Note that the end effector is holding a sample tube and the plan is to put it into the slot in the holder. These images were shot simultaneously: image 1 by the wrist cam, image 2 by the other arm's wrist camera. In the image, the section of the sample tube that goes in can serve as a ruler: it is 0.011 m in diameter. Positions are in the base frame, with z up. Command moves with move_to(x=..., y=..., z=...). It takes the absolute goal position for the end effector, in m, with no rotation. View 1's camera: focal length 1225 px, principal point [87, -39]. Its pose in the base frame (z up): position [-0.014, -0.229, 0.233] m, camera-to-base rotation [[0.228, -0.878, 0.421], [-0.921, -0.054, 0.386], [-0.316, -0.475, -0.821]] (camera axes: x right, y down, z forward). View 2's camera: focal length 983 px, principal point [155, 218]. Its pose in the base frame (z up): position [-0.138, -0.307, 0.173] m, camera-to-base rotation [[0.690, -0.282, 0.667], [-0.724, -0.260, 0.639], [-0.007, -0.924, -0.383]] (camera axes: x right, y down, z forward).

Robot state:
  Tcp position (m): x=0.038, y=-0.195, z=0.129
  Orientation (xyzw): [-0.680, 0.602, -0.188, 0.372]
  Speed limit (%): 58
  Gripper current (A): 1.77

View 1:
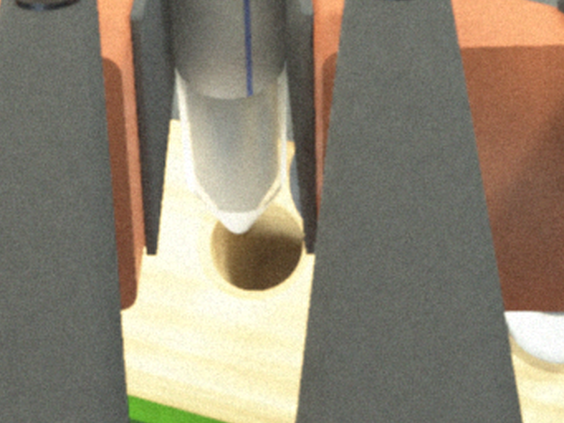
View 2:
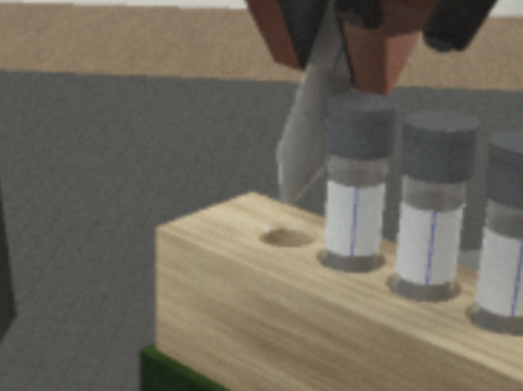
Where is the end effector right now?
x=0.038, y=-0.195, z=0.129
